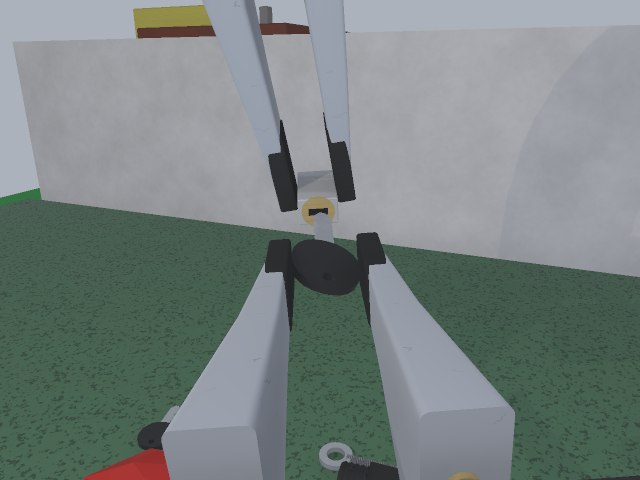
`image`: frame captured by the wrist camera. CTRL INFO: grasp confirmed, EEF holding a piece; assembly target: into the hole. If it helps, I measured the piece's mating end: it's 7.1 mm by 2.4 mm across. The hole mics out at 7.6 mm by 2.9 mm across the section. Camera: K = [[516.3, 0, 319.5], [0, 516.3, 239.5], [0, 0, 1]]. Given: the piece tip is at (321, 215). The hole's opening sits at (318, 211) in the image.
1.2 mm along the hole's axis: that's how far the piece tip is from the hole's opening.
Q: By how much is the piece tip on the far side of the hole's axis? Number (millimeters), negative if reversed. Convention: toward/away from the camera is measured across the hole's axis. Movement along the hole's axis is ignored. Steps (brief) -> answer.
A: Leading end at (321, 215), hole at (318, 211)
Gap along the axis ≈ 1.2 mm
Pushed straight in, it lands at (321, 213)
Its miss has a component of 2.3 px away from the camera
Scale that way ≈ 2.32 px/mm
Offset = 2.3 / 2.32 = 1.0 mm
Answer: +1.0
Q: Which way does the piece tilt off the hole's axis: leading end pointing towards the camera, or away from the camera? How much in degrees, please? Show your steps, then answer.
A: If it were straight, the piece would be seen about 26° from end-on
It's seen about 34° from end-on
Its back end leans 34 - 26 = 8° away from the camera, so its leading end points towards the camera
Answer: 8° towards
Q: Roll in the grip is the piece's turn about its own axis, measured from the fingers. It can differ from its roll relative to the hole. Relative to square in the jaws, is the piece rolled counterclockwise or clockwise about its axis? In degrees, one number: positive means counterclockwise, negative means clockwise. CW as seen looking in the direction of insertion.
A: -21
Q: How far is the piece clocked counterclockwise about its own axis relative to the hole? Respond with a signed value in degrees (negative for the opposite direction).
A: -20
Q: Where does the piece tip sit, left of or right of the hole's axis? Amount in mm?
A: 1.1 mm right
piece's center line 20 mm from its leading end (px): (323, 246)
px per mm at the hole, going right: 2.6
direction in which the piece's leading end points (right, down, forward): [-0.04, -0.60, 0.80]
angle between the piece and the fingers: 16°
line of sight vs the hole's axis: 25°
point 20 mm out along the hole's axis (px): (320, 235)
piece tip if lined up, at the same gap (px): (318, 213)
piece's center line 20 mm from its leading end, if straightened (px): (323, 239)
